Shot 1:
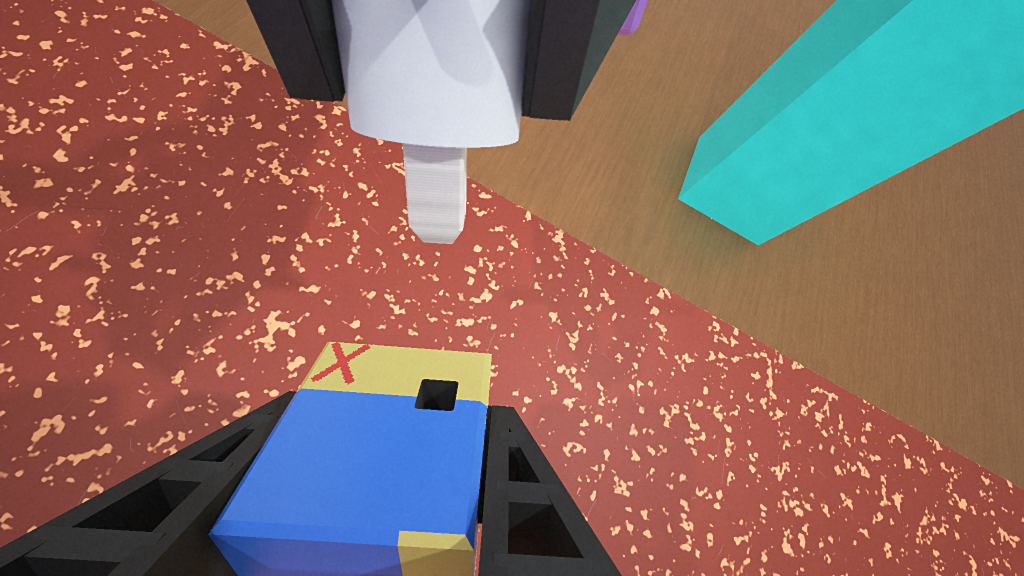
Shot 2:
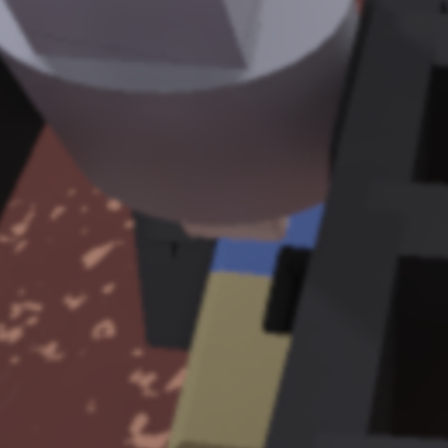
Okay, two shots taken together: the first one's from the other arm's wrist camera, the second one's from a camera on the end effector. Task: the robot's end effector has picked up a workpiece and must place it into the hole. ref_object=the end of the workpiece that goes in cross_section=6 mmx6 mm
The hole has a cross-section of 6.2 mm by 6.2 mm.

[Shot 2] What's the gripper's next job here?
Tilt the workpiece's rear end 2.7° down in the image, pivoting on its tip. Roll it 2.8° clockwise, as seen from its rear end. Shift the workpiece 1.0 mm right. Then slide it straight in.
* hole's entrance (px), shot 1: x=437, y=394
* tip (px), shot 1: x=439, y=235
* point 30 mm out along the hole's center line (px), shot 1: x=430, y=223
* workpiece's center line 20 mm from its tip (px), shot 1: x=434, y=40
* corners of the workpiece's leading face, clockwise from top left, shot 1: x=426, y=228, x=455, y=229, x=452, y=244, x=422, y=242
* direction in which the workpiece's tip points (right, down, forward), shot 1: [-0.08, 0.80, 0.59]
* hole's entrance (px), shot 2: x=308, y=292
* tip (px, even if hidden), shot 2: x=249, y=196
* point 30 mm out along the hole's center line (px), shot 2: x=262, y=198
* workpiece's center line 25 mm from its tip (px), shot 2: x=187, y=43
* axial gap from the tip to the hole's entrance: 28.6 mm
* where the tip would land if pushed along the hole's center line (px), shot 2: x=296, y=286
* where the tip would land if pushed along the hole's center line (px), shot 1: x=443, y=396
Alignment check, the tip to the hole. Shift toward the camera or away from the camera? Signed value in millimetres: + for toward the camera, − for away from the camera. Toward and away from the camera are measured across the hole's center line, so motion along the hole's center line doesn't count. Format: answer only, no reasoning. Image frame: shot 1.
-0.5
